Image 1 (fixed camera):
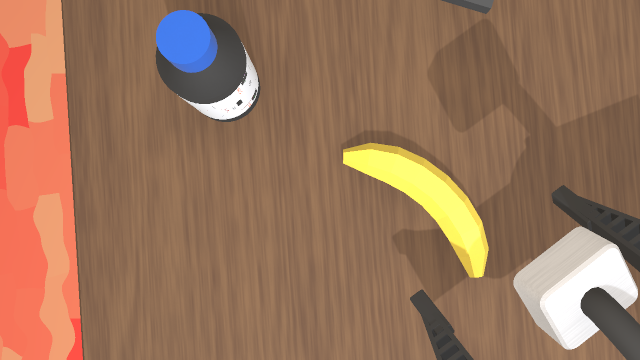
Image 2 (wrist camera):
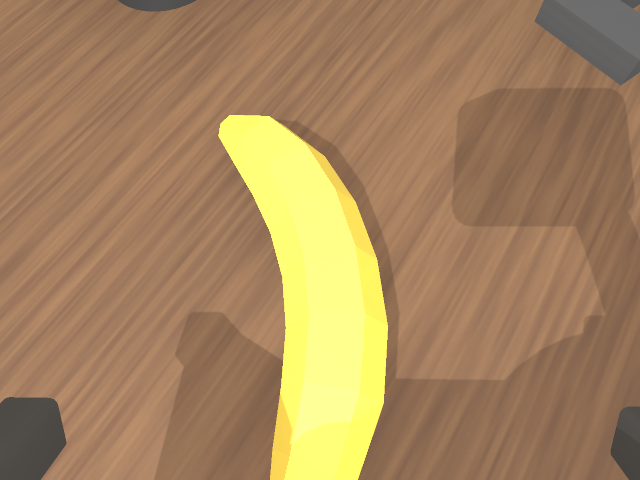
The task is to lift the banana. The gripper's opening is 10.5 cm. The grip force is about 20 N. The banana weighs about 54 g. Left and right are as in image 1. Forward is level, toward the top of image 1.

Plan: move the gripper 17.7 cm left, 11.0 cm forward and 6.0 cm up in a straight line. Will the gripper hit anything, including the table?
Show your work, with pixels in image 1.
Path of the gripper's tip: [488, 245] to [204, 57]
Height above the table: 4.7 cm to 10.7 cm
Nothing is in the way.
Answer: No
